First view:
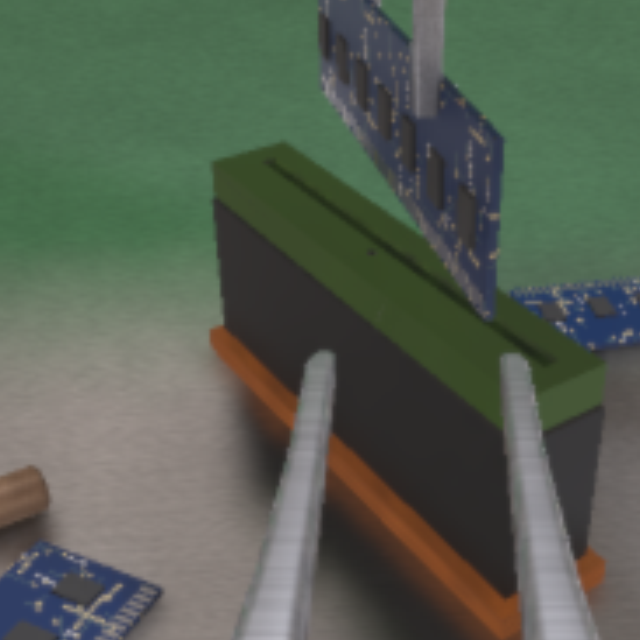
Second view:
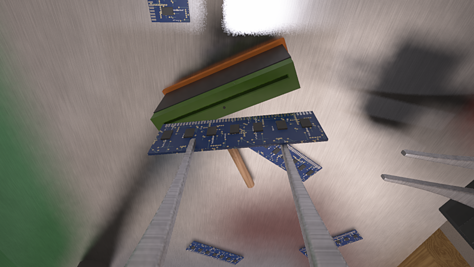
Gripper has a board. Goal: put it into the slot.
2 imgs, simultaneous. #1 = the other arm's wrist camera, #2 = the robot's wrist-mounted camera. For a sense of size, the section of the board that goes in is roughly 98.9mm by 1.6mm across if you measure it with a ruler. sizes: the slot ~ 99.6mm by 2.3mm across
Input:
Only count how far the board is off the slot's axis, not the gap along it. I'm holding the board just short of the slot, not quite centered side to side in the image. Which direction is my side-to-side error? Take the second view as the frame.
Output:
Rightward.
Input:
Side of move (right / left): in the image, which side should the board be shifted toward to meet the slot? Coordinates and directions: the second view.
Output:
Left
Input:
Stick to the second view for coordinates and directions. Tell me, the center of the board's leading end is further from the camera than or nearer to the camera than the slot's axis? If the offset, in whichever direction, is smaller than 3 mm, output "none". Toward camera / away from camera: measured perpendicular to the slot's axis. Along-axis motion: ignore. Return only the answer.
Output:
none
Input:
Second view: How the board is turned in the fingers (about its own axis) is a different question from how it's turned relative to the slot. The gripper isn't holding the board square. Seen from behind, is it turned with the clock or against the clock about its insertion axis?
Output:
It's turned against the clock.
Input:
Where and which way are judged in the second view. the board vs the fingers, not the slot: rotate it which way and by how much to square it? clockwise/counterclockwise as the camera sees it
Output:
clockwise, 6°
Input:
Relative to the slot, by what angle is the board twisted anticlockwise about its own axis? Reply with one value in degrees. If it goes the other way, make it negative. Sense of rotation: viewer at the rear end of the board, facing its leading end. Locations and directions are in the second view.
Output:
-17
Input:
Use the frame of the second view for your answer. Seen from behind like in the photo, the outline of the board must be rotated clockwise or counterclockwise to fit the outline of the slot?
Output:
counterclockwise
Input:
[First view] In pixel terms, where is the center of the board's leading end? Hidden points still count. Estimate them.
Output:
x=391, y=184
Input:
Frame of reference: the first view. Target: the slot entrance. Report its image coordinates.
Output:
x=390, y=247
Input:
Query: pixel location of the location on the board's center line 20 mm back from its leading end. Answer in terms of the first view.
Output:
x=392, y=83
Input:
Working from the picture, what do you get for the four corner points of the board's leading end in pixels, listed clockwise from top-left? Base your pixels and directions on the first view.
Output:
x=323, y=93, x=330, y=92, x=487, y=311, x=478, y=313
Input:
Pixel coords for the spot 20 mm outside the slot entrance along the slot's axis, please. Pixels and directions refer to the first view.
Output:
x=390, y=158
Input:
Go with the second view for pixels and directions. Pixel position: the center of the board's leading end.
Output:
x=236, y=118
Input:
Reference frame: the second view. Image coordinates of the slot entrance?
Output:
x=221, y=102
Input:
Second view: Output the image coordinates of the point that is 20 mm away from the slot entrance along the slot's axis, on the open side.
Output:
x=219, y=116
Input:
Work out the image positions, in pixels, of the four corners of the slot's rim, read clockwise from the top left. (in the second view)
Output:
x=165, y=122, x=284, y=75, x=285, y=79, x=167, y=125
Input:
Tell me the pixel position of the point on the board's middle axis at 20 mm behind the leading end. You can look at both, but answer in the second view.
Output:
x=235, y=136
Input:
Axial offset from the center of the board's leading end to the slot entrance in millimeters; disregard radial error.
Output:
20 mm
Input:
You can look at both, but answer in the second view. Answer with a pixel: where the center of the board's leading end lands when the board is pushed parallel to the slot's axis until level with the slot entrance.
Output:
x=236, y=104
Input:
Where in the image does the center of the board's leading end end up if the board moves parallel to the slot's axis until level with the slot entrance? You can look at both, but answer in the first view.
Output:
x=391, y=274
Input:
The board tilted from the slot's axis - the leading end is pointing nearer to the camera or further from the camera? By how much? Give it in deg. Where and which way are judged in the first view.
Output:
0 deg
